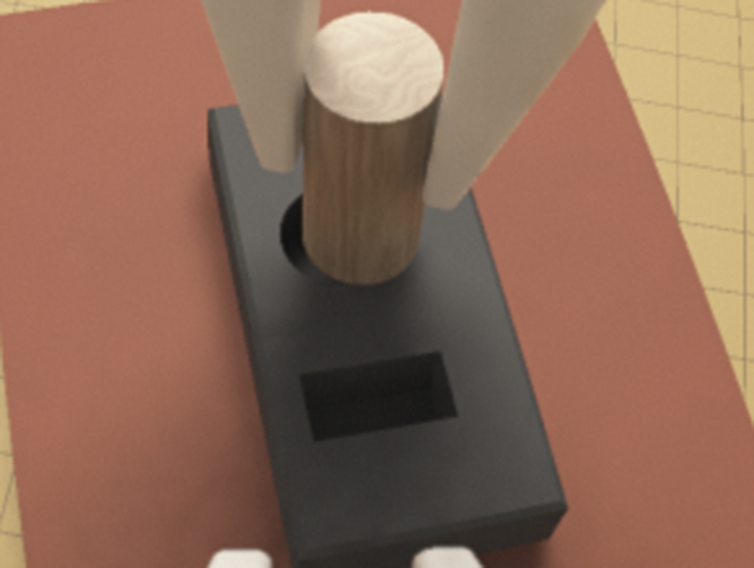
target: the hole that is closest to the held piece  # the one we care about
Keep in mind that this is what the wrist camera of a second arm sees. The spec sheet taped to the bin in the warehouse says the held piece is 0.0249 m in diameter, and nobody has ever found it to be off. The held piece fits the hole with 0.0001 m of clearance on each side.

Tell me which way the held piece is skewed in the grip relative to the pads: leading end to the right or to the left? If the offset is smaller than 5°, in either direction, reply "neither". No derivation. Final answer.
neither
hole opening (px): (338, 234)
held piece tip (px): (361, 233)
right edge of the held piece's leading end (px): (419, 240)
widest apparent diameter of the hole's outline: 118 px
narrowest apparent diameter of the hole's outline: 100 px
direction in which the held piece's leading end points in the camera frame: [0.03, 0.54, 0.84]
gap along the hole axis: 1 mm
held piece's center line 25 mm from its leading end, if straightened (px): (371, 167)
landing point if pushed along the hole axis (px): (361, 234)
